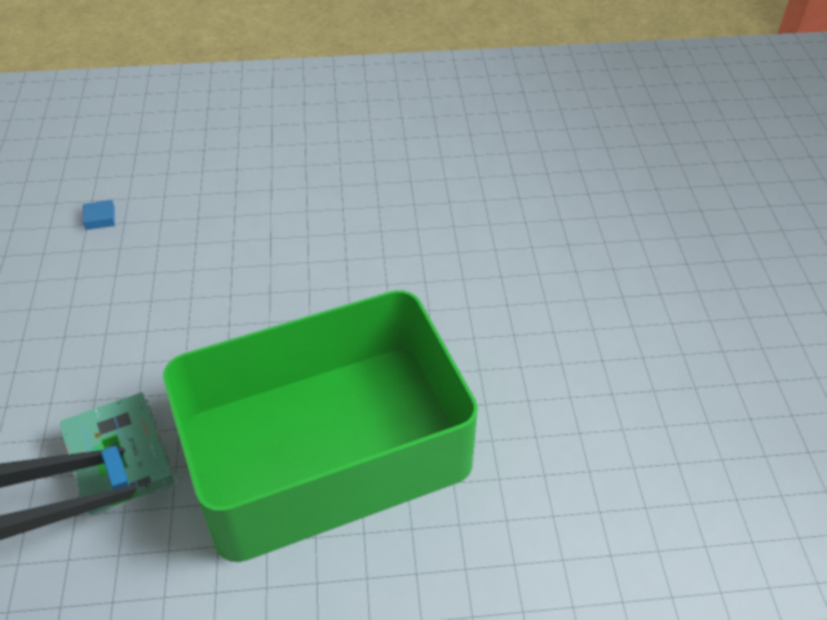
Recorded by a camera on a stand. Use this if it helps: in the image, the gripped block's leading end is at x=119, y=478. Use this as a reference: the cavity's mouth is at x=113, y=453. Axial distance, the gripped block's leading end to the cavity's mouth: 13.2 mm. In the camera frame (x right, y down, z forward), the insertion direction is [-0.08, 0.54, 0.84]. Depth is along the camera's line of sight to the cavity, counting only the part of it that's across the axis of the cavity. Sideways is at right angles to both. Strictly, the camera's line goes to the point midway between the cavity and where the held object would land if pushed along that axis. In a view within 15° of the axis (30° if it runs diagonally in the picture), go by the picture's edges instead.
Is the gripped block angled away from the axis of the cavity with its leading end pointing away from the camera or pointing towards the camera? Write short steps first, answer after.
Leading end at x=119, y=478
20 mm back along its center line: x=115, y=468
If it were straight, that would be at x=112, y=466
The difference has a component of 3.1 px towards the camera
At about 1.41 px/mm, that's 3.1 / 1.41 = 2.2 mm
Its back end leans asin(2.2 / 20) = 6° that way, so its leading end points away from the camera
Answer: away
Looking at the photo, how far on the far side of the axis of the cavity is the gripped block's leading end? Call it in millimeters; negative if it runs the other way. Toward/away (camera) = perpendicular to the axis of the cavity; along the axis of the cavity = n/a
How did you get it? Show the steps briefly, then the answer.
Leading end at x=119, y=478, cavity at x=113, y=453
Gap along the axis ≈ 13.2 mm
Pushed straight in, it lands at x=123, y=485
Its miss has a component of 32.9 px towards the camera
Scale that way ≈ 1.33 px/mm
Offset = 32.9 / 1.33 = 24.7 mm
Answer: -24.7
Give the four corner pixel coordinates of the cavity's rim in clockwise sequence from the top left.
x=101, y=440, x=116, y=434, x=126, y=466, x=111, y=472
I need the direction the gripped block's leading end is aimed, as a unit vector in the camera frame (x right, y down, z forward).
[-0.16, 0.46, 0.87]
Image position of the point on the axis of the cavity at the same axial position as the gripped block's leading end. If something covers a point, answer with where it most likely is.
x=109, y=445
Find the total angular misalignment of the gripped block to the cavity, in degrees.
6 degrees
